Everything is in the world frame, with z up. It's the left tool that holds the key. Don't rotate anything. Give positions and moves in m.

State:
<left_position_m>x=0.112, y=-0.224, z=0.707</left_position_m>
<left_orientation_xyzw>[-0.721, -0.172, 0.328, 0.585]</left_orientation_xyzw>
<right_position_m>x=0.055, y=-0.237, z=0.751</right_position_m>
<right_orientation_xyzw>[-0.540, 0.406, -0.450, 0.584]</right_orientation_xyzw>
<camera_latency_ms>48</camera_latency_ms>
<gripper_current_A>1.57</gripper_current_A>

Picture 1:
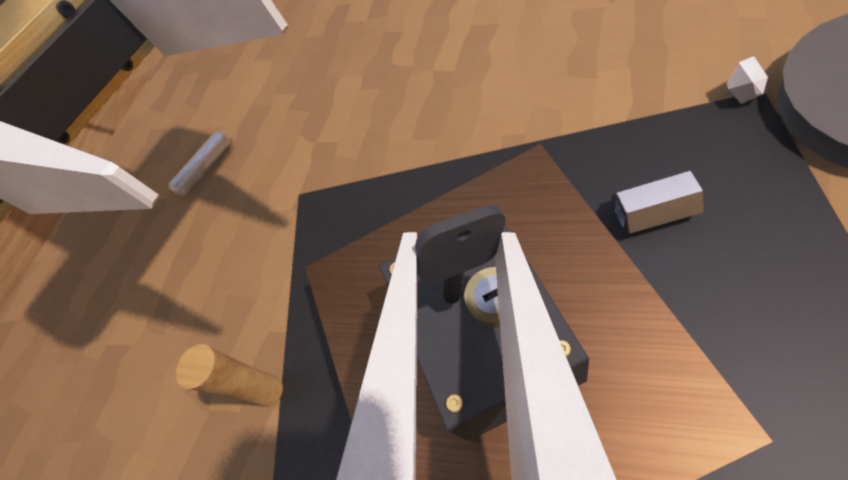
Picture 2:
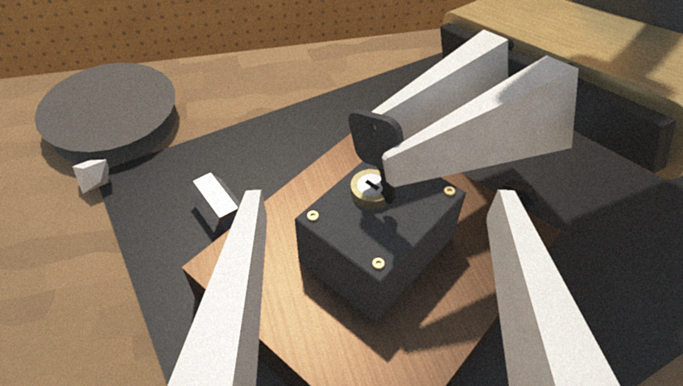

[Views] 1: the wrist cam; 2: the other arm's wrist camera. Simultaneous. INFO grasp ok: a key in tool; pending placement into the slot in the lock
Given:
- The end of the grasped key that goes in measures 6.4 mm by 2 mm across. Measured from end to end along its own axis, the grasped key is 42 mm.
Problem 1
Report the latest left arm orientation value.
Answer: [-0.721, -0.172, 0.328, 0.585]
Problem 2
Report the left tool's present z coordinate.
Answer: 0.707 m
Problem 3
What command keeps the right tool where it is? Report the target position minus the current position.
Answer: x=0.000, y=0.000, z=0.000
